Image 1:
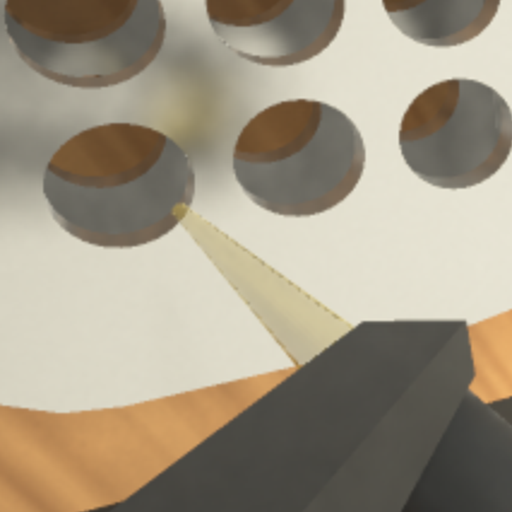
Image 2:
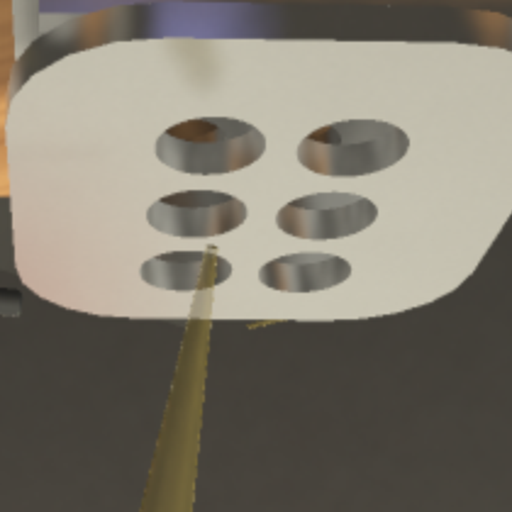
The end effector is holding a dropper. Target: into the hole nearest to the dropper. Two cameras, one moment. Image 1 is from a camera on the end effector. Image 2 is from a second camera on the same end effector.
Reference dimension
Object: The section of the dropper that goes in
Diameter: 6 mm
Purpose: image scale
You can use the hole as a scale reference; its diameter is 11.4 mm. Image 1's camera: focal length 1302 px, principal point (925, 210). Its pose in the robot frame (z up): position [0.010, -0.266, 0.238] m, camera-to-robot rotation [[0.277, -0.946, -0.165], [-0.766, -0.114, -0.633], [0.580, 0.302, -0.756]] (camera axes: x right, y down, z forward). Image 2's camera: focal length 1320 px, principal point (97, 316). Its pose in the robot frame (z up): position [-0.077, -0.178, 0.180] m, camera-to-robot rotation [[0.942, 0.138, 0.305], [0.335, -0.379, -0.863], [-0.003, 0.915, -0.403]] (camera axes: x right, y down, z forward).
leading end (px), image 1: (179, 210)
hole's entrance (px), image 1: (121, 186)
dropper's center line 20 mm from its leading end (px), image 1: (295, 318)
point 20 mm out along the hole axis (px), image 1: (151, 262)
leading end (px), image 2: (212, 246)
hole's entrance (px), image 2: (210, 147)
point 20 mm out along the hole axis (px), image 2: (216, 326)
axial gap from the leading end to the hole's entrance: 9.8 mm
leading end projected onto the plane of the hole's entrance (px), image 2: (209, 163)
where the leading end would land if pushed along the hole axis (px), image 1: (163, 177)

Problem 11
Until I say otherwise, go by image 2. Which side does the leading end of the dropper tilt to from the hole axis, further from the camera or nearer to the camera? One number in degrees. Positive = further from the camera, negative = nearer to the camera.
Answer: -12.5

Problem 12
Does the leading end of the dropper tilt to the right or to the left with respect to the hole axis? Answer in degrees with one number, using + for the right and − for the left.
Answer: 11.5

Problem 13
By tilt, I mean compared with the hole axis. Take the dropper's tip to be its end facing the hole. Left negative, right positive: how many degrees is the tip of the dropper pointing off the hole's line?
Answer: 11.5°

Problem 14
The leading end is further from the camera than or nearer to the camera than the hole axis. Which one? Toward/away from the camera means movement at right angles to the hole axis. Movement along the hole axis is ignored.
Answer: further
